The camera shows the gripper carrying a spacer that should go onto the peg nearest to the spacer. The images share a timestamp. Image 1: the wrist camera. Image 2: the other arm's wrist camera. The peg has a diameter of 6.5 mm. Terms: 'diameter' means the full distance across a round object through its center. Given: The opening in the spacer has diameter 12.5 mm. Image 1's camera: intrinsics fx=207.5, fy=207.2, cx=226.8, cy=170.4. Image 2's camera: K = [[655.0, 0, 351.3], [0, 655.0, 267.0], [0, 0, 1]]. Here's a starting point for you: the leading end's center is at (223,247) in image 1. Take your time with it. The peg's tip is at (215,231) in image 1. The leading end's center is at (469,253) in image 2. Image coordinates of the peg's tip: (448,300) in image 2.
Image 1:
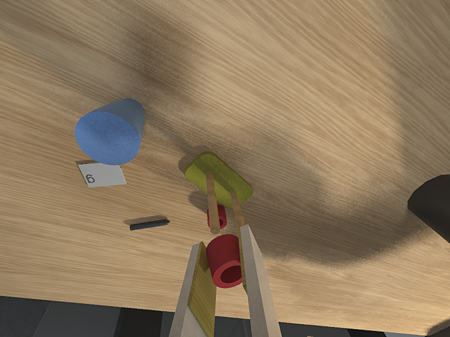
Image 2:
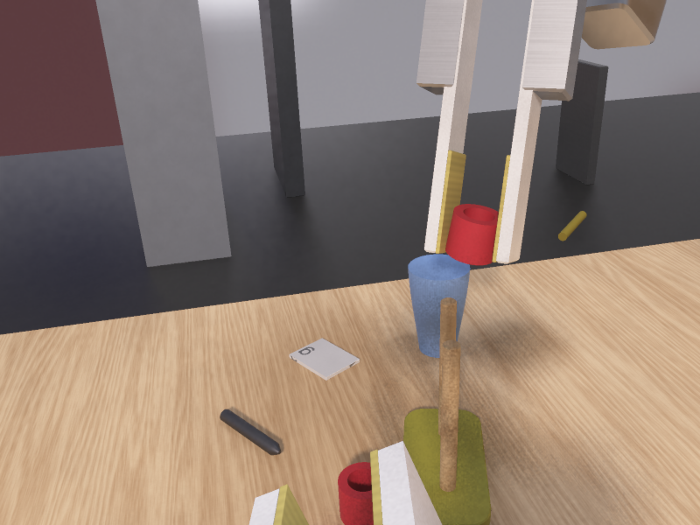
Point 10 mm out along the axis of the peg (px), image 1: (216,244)
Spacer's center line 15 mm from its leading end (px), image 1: (231,270)
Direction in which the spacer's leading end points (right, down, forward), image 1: [-0.28, -0.45, 0.85]
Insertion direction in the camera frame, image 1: [-0.13, -0.55, 0.83]
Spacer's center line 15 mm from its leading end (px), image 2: (478,219)
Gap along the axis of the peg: 19 mm
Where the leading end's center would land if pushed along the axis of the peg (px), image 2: (468,295)
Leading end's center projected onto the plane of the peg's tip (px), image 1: (219,222)

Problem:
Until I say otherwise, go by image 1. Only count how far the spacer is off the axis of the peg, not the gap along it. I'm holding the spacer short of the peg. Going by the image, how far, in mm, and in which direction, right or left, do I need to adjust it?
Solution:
3 mm, left

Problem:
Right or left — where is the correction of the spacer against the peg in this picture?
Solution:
Left

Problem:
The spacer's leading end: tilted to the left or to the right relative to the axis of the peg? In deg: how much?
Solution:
Left, 9°

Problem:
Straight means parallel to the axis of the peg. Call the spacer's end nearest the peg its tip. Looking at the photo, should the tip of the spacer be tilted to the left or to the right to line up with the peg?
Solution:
To the right.

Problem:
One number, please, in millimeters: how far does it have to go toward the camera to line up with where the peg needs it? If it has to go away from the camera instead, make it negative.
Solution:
-8 mm

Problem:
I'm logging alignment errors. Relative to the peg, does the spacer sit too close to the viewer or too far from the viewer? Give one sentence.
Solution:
It sits too close to the viewer.

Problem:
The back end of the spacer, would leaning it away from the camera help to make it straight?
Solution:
Yes

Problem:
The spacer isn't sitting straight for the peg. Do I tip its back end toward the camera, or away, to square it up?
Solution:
Away

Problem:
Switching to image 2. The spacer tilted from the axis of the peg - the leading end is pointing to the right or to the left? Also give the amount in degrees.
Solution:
Left, 10°

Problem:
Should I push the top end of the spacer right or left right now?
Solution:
Left
